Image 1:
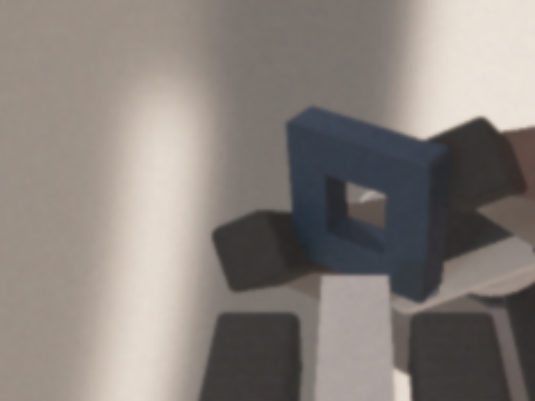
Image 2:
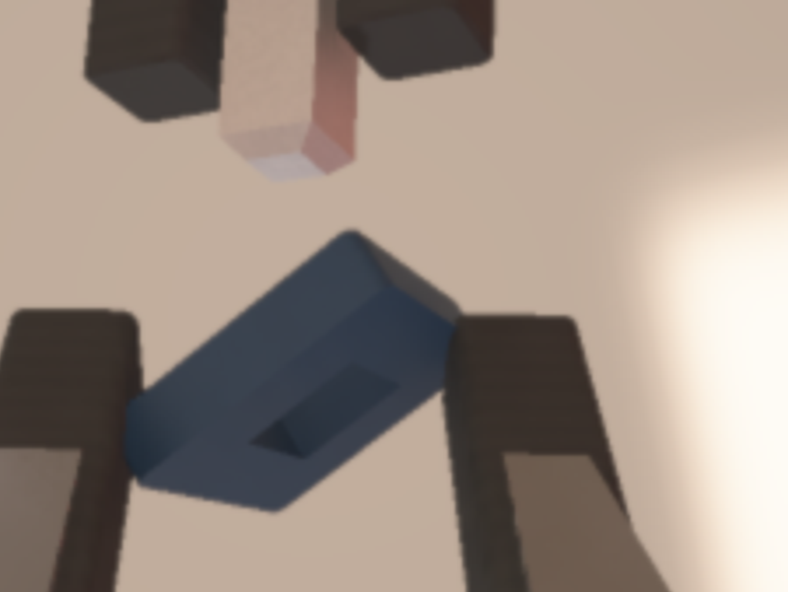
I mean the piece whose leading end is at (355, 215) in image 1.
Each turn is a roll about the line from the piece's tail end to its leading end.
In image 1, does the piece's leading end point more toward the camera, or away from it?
Toward
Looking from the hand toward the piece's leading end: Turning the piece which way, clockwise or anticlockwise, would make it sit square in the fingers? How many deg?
29.8 degrees clockwise
